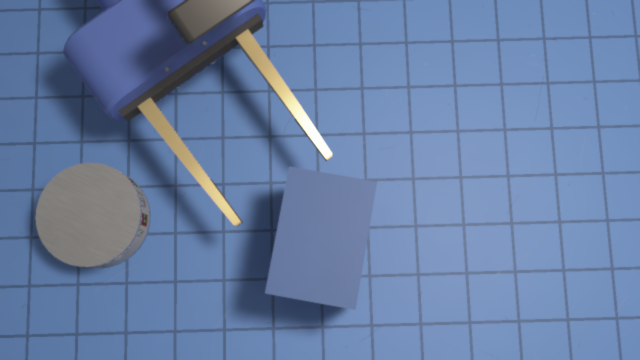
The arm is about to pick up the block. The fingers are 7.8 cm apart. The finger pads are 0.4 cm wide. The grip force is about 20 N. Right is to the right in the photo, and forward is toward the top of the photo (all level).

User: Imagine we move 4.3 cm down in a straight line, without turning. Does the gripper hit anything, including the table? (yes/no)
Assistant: no
